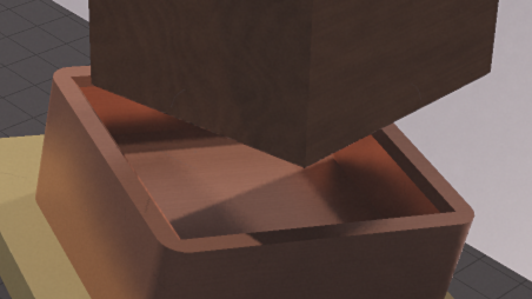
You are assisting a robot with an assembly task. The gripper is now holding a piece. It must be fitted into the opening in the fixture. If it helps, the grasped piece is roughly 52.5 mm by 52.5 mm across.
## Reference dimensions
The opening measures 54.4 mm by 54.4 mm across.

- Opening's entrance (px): (255, 141)
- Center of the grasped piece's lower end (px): (288, 81)
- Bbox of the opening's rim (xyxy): [80, 64, 444, 233]
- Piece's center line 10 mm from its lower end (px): (290, 31)
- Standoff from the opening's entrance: 16 mm
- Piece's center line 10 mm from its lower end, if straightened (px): (300, 34)
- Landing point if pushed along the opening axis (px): (269, 154)
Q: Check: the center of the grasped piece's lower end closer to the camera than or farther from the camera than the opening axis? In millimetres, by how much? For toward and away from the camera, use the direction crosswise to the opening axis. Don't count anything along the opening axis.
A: 4 mm closer
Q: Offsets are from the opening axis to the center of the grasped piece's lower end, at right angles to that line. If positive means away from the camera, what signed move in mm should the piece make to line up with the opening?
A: +4 mm
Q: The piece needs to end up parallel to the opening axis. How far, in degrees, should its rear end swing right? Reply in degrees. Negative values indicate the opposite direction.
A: +11
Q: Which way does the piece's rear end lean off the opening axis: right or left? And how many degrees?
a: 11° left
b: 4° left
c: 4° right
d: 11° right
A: a
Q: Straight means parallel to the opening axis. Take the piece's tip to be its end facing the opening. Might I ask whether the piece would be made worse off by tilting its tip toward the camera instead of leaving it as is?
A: Yes
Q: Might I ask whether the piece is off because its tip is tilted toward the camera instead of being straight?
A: Yes
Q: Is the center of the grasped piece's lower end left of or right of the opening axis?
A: Right
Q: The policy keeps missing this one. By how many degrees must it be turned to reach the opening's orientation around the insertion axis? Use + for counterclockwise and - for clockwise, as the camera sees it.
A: -23°
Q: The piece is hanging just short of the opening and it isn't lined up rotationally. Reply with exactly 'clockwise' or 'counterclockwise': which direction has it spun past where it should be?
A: counterclockwise
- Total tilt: 12°
